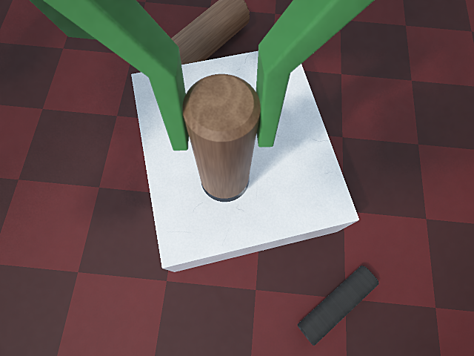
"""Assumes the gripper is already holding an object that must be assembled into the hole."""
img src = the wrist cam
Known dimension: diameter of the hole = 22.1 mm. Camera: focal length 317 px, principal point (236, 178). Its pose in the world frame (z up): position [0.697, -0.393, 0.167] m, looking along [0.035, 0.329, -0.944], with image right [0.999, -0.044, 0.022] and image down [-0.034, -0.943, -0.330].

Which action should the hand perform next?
It's lined up and straight, so push it straight in.
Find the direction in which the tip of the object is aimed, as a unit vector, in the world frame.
[0.00, 0.00, -1.00]
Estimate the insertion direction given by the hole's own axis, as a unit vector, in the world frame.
[0.00, 0.00, -1.00]
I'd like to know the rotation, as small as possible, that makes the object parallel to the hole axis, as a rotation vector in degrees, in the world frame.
[0, 0, 0]
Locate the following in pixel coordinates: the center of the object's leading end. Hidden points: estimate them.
(224, 176)
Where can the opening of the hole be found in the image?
(225, 178)
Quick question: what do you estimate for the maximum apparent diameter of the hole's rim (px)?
49 px
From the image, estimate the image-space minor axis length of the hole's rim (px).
46 px
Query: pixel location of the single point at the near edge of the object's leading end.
(225, 195)
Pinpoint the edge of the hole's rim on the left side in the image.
(200, 179)
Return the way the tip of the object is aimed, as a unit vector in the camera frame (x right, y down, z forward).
[-0.02, 0.33, 0.94]
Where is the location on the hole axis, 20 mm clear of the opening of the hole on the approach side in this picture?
(224, 161)
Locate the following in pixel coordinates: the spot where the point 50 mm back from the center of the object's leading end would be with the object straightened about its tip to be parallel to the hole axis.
(222, 120)
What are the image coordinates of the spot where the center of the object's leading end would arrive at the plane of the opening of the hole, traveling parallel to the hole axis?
(224, 178)
